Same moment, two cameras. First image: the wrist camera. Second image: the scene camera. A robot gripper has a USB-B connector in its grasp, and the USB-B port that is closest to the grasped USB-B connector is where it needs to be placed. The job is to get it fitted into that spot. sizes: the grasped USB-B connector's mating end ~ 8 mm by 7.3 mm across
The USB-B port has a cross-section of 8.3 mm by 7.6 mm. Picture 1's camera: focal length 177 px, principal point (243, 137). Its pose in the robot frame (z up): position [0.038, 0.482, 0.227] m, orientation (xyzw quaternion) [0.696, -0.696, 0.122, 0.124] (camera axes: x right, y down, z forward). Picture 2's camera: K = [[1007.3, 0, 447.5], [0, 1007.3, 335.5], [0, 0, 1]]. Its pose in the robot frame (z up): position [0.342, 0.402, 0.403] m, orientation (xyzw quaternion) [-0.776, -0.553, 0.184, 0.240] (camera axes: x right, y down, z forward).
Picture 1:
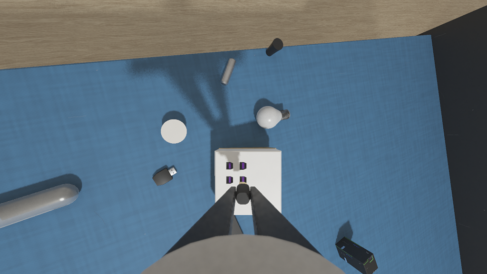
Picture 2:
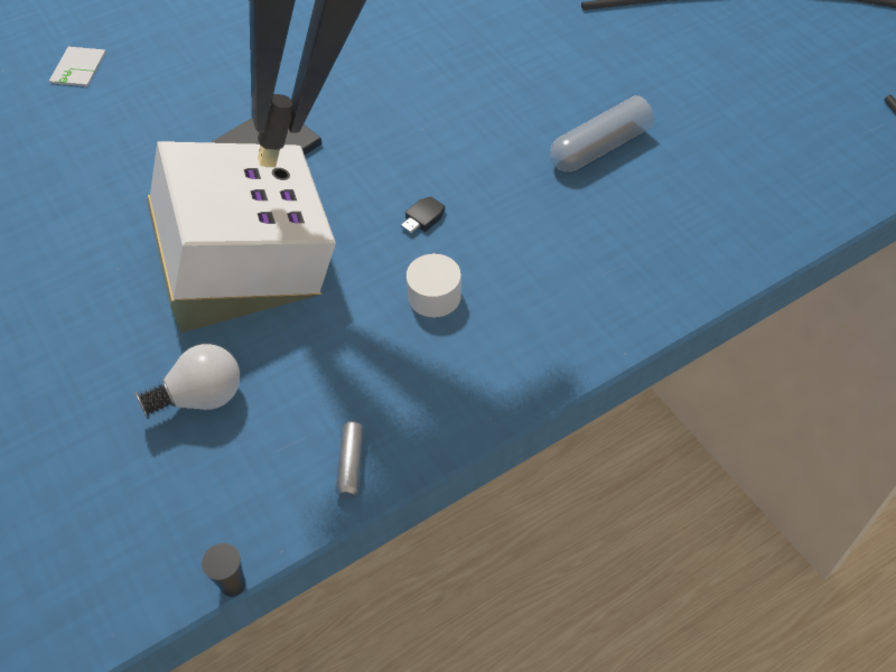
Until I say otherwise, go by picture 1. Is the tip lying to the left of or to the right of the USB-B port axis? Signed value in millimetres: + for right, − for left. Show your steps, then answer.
Tip at (243, 185), USB-B port at (243, 179)
Gap along the axis ≈ 20.4 mm
Pushed straight in, it lands at (243, 180)
Its miss has a component of 0.0 px left
Scale that way ≈ 0.92 px/mm
Offset = 0.0 / 0.92 = 0.0 mm
Final answer: 0.0
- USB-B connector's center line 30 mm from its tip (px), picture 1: (243, 196)
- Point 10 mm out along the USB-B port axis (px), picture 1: (243, 182)
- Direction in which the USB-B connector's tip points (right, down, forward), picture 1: [0.00, 0.00, 1.00]
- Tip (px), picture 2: (266, 162)
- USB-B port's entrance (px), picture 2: (258, 195)
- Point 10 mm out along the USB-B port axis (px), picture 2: (262, 179)
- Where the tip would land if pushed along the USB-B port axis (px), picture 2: (258, 193)
